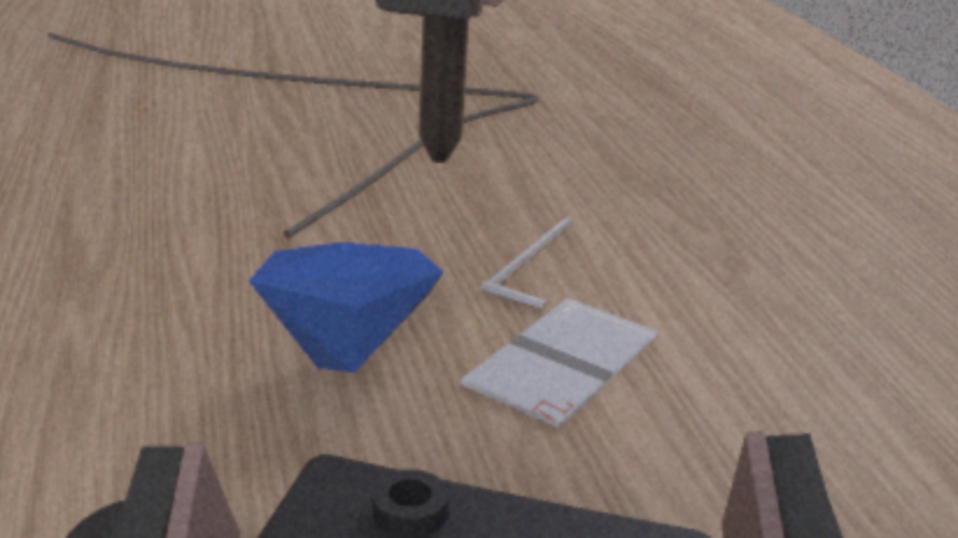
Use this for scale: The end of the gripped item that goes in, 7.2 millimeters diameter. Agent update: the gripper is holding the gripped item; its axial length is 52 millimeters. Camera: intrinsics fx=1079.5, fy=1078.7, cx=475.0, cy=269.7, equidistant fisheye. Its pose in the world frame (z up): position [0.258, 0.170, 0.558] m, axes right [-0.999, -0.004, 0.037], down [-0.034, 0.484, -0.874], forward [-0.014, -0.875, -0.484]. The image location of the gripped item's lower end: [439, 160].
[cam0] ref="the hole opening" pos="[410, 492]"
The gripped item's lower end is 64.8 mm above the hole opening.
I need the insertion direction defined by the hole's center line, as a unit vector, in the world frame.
[0.00, 0.00, -1.00]
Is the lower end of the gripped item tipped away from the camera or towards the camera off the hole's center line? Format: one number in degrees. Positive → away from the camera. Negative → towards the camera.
-2.6
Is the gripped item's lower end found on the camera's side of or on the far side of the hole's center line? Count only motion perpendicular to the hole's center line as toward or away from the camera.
far side
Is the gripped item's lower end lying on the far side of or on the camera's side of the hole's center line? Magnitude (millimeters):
far side, 6 mm
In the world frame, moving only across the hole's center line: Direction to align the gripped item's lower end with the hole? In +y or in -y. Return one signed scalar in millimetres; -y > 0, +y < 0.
-6
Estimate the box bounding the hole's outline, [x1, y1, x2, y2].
[389, 479, 431, 507]
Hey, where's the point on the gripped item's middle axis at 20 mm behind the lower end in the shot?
[444, 40]
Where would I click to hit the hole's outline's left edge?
[389, 492]
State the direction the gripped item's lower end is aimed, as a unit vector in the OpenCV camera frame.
[-0.05, 0.90, 0.44]
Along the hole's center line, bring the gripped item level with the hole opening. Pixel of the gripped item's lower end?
[432, 472]
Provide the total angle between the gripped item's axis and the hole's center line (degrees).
2.9°
